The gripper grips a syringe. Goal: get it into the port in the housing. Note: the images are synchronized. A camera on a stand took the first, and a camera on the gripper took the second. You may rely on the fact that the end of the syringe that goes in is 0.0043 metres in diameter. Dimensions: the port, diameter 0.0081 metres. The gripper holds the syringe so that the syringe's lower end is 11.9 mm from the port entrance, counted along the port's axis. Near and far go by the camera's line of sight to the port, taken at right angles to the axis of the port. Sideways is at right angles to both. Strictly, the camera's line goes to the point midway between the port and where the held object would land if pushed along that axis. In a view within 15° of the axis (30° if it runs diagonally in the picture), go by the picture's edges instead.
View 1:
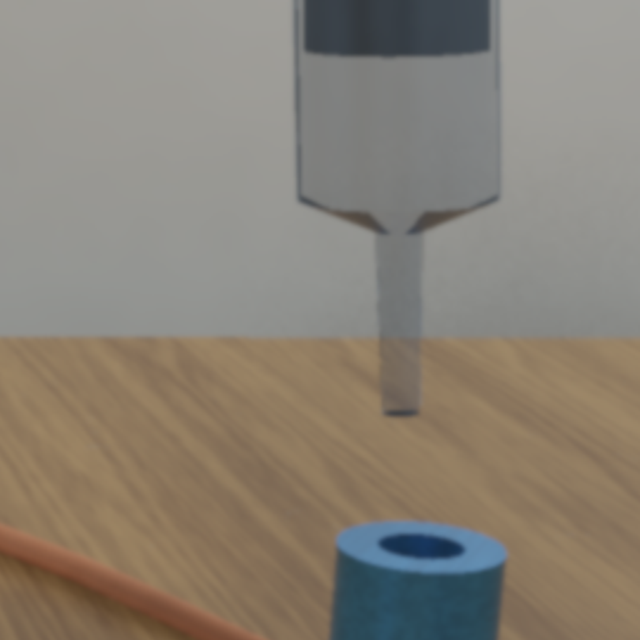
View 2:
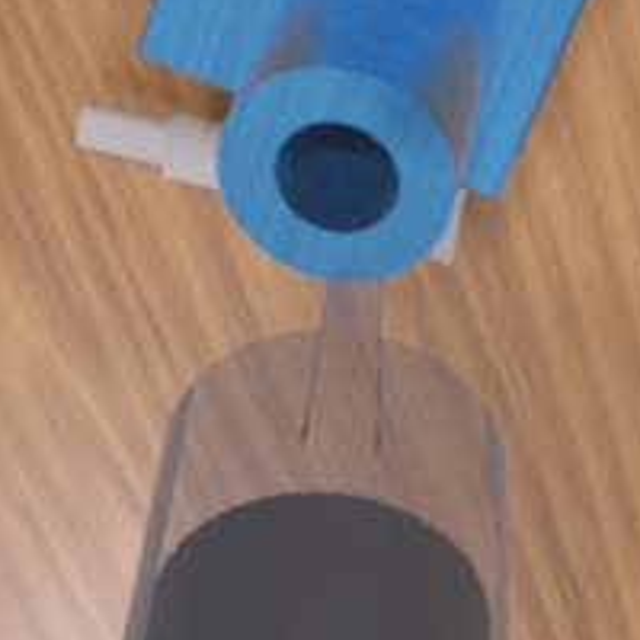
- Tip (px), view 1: (401, 413)
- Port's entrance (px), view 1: (421, 546)
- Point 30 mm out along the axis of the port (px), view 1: (450, 220)
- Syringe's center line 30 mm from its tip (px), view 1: (397, 79)
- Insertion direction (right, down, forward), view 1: [-0.09, 0.97, 0.22]
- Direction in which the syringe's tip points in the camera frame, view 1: [0.00, 0.98, 0.20]
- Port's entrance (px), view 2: (337, 178)
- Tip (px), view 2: (355, 285)
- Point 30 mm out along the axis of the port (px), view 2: (254, 420)
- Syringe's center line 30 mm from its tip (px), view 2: (326, 590)
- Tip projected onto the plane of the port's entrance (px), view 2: (380, 199)
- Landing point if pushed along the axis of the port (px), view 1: (390, 540)
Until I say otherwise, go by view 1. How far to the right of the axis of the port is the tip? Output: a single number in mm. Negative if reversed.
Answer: -2.9
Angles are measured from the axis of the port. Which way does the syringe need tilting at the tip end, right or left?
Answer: Left
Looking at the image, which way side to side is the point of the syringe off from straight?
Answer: Right
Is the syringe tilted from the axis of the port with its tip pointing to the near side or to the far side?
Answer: Near side
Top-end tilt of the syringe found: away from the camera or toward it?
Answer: The top end is tilted 1.6° away from the camera.
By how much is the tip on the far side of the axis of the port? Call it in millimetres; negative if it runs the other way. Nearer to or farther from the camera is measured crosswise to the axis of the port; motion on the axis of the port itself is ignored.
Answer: 1.0
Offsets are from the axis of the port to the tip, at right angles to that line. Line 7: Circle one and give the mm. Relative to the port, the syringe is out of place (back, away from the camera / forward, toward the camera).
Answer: Back, away from the camera, 1.0 mm
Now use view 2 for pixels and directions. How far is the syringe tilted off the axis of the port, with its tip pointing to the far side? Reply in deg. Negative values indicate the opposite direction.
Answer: -0.5
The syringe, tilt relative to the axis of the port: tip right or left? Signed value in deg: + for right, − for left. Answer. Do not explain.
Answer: -5.5
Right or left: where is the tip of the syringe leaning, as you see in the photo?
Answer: left
